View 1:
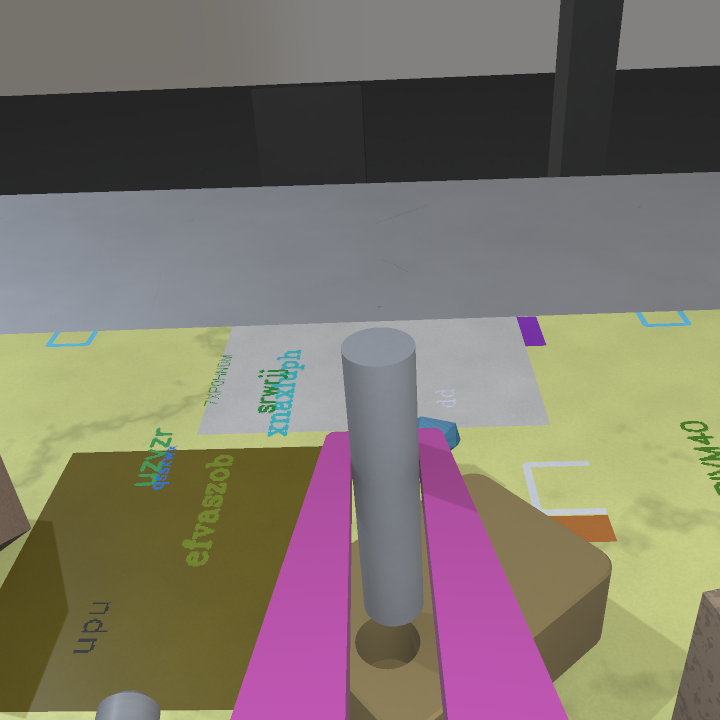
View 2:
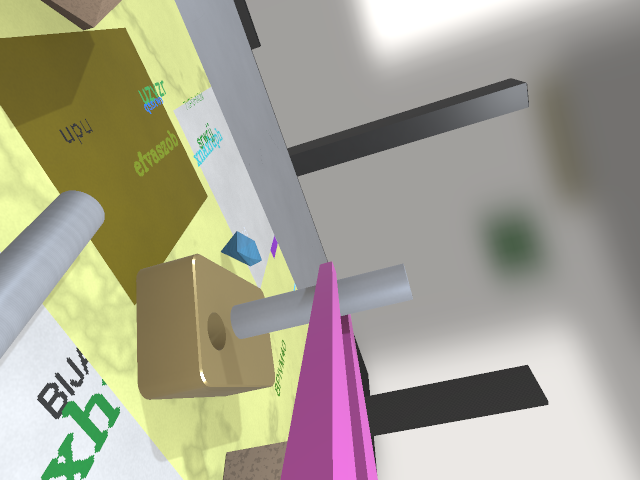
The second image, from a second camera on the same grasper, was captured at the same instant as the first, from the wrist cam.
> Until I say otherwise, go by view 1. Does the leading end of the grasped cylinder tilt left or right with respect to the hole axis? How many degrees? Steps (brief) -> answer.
Leading end at (393, 601)
50 mm back along its center line: (381, 401)
If it were straight, that would be at (385, 398)
The difference has a component of 4.0 px left
At about 5.89 px/mm, that's 4.0 / 5.89 = 0.7 mm
Its rear end leans asin(0.7 / 50) = 1° that way, so its leading end points right
So: Right, 1°
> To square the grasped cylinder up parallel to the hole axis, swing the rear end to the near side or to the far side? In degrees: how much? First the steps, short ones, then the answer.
If it were straight, the grasped cylinder would be seen about 41° from end-on
It's seen about 40° from end-on
Its rear end leans 41 - 40 = 1° to the near side, so its leading end points to the far side
So: Far side, 1°
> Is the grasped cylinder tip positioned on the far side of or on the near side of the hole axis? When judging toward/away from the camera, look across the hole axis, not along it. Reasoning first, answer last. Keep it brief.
View 1: leading end at (393, 601), hole at (387, 641)
View 2: leading end at (238, 322), hole at (217, 331)
Let g be the gap along the axis, d the offset away from view 1's camera, and s the offset to the right in view 1
s ≈ 1.6 mm
In view 1 it looks 7.4 mm out along the axis: 0.63 g + 0.78 d - 0.01 s = 7.4
In view 2 it looks 7.9 mm out along the axis: 0.9 g + 0.35 d + 0.27 s = 7.9
Solving: g = 6.7 mm, d = 4.1 mm
So: Far side
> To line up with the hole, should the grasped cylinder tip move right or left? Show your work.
Leading end at (393, 601), hole at (387, 641)
Gap along the axis ≈ 6.6 mm
Pushed straight in, it lands at (394, 624)
Its miss has a component of 7.6 px right
Scale that way ≈ 4.88 px/mm
Offset = 7.6 / 4.88 = 1.6 mm
So: Left
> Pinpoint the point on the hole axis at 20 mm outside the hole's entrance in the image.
(384, 570)
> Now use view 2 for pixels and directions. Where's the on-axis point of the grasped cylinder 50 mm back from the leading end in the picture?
(375, 289)
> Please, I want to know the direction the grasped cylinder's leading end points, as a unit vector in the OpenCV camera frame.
[-0.95, 0.26, 0.20]
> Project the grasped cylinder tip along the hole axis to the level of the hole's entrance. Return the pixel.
(221, 326)
